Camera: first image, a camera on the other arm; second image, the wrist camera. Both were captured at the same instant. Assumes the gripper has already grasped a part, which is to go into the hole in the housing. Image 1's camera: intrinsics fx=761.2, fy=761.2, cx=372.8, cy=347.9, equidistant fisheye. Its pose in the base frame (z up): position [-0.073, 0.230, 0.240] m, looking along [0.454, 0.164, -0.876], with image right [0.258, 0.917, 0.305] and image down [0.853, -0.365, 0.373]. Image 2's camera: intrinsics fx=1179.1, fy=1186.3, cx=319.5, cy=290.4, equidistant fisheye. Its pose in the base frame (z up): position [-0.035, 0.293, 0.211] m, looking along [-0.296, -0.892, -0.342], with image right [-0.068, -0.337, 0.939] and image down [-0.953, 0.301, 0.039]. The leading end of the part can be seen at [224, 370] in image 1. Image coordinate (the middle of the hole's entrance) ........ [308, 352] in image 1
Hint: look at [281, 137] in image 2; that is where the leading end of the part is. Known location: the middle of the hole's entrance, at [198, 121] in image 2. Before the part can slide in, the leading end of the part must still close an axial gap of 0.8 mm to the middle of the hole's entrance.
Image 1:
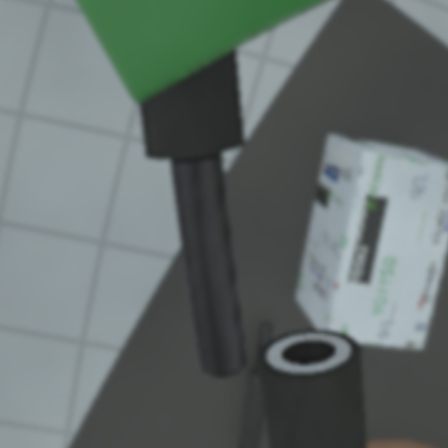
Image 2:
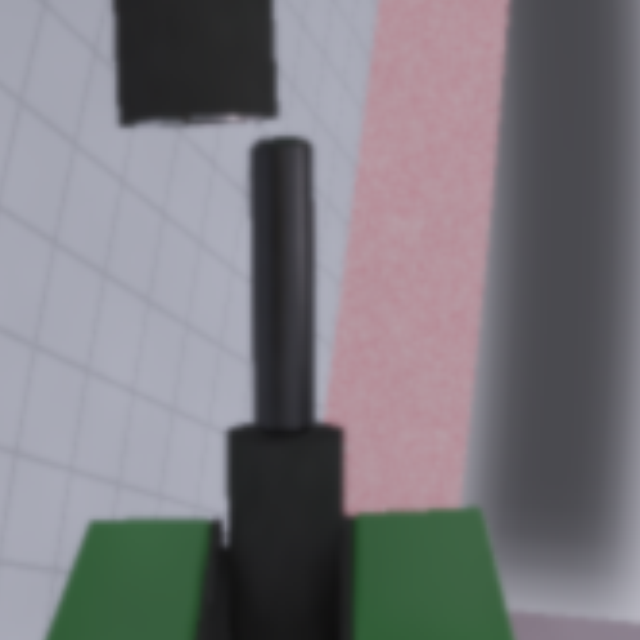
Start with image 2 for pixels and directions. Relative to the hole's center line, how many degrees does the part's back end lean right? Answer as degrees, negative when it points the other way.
-2
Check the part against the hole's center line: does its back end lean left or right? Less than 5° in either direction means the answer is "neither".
neither
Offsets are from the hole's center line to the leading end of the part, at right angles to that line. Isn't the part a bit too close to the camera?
No
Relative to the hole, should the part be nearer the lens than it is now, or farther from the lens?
Nearer
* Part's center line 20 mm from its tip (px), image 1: [192, 122]
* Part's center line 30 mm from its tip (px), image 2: [287, 613]
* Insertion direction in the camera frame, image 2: [-0.05, -0.99, -0.09]
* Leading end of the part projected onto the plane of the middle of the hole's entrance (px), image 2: [281, 123]
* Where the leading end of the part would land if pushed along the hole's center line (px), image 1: [225, 379]
